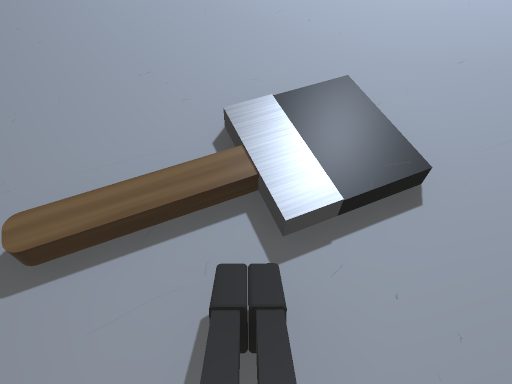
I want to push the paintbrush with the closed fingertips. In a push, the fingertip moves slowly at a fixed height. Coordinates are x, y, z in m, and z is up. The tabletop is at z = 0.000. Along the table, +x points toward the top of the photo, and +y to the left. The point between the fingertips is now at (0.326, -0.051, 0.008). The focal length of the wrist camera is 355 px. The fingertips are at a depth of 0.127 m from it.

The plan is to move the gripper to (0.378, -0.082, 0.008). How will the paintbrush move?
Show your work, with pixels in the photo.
The push goes from (247, 283) to (319, 172).
In the photo, it goes mostly up.
The center of mass is at (267, 161).
The push's line passes right of the center of mass.
Pushing up, right of the center of mass, turns it counterclockwise.
Answer: It slides, and turns counterclockwise by about 20° (seen from above).

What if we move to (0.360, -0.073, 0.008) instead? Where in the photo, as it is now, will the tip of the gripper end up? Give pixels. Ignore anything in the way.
(300, 205)

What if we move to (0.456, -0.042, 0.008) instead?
(234, 63)
